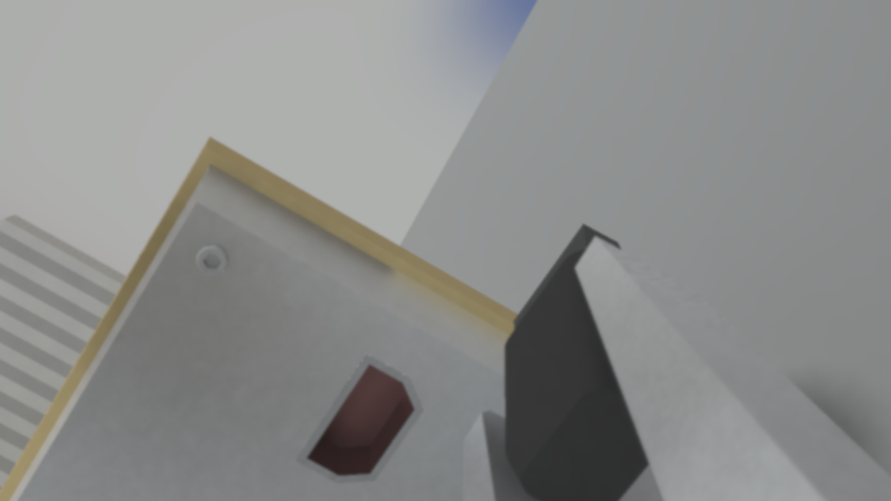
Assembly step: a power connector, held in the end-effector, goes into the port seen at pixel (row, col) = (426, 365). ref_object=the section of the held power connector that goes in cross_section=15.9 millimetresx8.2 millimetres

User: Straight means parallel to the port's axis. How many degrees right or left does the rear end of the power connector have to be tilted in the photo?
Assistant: 6° right.
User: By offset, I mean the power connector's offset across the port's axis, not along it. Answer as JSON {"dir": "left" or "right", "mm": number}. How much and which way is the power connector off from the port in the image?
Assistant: {"dir": "right", "mm": 29.5}
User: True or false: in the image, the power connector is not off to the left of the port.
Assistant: True
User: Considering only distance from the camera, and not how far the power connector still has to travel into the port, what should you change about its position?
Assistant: Move it farther from the camera
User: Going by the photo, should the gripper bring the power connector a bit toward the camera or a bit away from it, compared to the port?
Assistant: A bit away from the camera, 18.0 mm.
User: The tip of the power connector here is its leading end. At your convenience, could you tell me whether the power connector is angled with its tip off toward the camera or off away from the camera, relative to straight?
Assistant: Toward
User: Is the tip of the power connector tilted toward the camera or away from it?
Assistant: toward
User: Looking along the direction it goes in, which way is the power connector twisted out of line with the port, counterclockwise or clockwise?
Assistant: It's twisted 2° counterclockwise out of line.
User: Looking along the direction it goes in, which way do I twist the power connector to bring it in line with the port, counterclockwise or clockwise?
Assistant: Twist it 2° clockwise.
